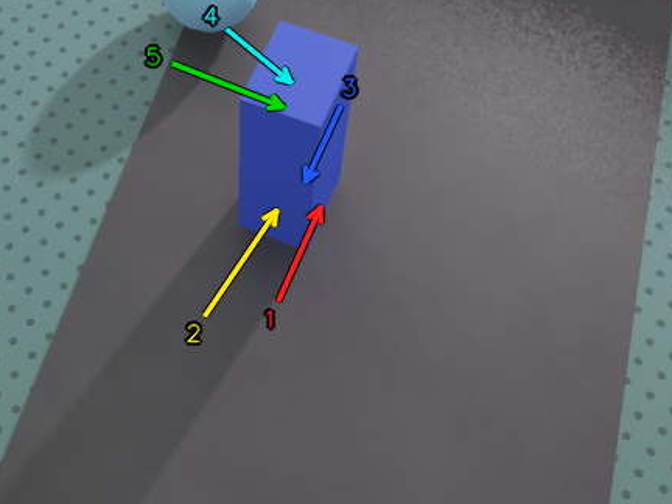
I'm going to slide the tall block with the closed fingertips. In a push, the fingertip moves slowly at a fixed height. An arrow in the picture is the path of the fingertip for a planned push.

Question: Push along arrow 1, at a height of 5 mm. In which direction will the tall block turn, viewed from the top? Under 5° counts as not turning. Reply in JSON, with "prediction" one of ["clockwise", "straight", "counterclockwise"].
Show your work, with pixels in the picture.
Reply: The push goes from [278, 299] to [320, 208].
In the picture, it goes mostly up.
The center of mass is at [294, 142]. Projected to the push's height, it's at [290, 194].
The push's line passes right of the center of mass.
Pushing up, right of the center of mass, turns it counterclockwise.
Answer: {"prediction": "counterclockwise"}
